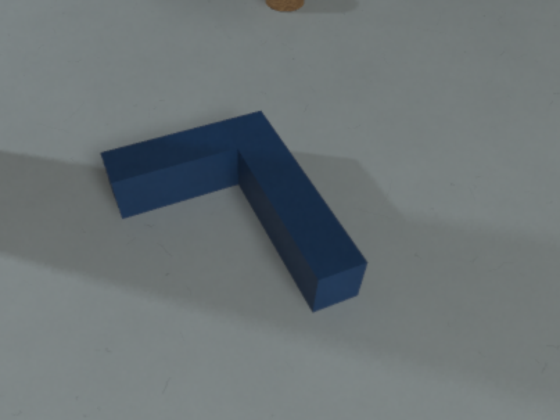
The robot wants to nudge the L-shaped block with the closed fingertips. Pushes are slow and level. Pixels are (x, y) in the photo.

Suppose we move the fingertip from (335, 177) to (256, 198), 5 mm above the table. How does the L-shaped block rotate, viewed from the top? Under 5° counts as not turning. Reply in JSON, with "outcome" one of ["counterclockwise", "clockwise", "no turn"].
{"outcome": "no turn"}
